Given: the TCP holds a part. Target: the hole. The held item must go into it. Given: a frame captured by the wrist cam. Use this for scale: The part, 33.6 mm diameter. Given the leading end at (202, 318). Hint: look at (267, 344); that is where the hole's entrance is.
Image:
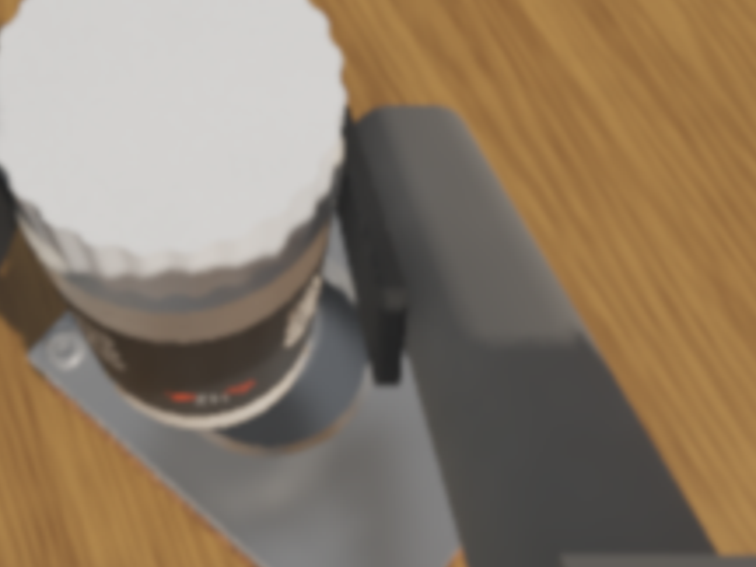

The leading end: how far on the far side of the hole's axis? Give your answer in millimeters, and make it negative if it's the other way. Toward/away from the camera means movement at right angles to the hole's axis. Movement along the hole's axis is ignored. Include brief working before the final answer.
Leading end at (202, 318), hole at (267, 344)
Gap along the axis ≈ 29.7 mm
Pushed straight in, it lands at (222, 370)
Its miss has a component of 12.0 px nearer to the camera
Scale that way ≈ 5.43 px/mm
Offset = 12.0 / 5.43 = 2.2 mm
=> -2.2

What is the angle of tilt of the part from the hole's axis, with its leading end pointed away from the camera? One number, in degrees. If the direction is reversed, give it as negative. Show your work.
If it were straight, the part would be seen about 19° from end-on
It's seen about 16° from end-on
Its top leans 19 - 16 = 3° nearer to the camera, so its leading end points further from the camera
=> +3

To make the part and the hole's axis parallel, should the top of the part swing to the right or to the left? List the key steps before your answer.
Leading end at (202, 318)
50 mm back along its center line: (181, 189)
If it were straight, that would be at (148, 176)
The difference has a component of 27.8 px to the right
At about 9.14 px/mm, that's 27.8 / 9.14 = 3.0 mm
Its top leans asin(3.0 / 50) = 3° that way, so its leading end points to the left
=> Left

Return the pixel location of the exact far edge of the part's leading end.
(178, 231)

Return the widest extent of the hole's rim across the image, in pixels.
198 px

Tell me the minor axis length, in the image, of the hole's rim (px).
192 px

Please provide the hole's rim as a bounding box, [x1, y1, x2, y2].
[169, 251, 368, 444]

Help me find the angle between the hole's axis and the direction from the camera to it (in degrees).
17 degrees

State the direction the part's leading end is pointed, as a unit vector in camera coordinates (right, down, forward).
[0.02, 0.42, 0.91]
